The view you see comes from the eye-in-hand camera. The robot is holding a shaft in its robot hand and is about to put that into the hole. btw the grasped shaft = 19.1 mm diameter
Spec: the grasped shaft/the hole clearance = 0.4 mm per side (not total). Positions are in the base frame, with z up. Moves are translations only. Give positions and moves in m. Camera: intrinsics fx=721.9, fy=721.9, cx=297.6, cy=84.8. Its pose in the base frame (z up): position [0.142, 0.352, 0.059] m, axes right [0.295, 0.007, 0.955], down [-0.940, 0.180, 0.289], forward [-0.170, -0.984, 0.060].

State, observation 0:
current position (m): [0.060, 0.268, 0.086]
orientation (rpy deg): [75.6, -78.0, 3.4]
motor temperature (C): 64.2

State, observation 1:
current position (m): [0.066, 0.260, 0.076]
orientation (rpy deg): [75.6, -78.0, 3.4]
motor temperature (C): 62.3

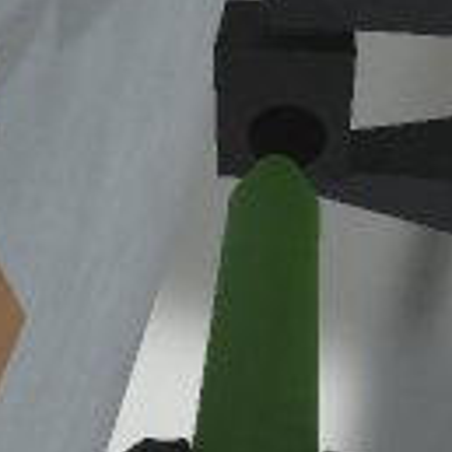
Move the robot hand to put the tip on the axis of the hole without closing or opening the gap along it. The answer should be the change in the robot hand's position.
[-0.005, -0.002, 0.003]

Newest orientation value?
[75.6, -78.0, 3.4]
